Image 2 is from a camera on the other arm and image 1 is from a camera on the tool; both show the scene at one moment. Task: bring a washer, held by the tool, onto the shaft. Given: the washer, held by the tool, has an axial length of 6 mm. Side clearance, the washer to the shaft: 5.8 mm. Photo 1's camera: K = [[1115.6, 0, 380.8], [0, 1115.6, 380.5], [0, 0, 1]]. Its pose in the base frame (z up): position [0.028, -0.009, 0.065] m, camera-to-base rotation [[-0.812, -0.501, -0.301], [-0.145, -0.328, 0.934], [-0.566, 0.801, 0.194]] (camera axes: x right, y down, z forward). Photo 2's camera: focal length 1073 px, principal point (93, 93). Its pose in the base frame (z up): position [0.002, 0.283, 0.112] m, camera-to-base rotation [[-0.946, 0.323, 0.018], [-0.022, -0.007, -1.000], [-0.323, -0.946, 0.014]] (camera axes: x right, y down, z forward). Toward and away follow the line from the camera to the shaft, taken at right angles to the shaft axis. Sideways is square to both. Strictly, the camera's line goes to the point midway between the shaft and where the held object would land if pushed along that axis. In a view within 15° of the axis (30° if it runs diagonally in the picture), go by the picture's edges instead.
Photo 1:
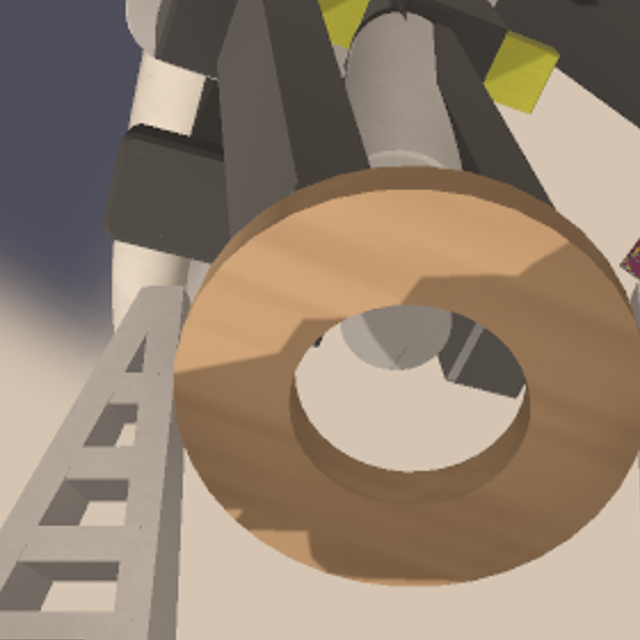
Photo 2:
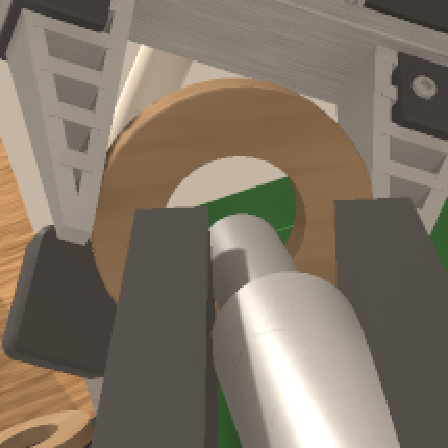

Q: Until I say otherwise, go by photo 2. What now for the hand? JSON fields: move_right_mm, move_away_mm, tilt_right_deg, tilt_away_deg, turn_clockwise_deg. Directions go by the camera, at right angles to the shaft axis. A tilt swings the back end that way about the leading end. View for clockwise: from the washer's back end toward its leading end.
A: {"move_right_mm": -1.2, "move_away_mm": -1.2, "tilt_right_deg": 1, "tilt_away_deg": 1, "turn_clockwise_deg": 0}
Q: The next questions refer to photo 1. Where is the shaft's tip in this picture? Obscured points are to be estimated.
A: (395, 322)
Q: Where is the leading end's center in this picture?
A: (410, 379)
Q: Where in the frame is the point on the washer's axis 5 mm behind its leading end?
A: (409, 405)
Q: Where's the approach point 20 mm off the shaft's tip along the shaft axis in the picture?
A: (394, 421)
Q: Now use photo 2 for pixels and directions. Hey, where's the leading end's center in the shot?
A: (234, 225)
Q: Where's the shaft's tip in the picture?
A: (239, 252)
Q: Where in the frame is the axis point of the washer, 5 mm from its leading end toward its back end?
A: (228, 214)
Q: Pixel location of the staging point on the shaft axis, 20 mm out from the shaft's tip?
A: (216, 206)
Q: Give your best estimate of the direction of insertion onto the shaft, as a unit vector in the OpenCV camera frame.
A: [0.07, 0.26, -0.96]
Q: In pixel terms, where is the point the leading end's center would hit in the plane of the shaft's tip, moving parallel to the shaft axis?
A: (249, 254)
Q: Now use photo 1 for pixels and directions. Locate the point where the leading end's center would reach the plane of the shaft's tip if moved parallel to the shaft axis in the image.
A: (410, 323)
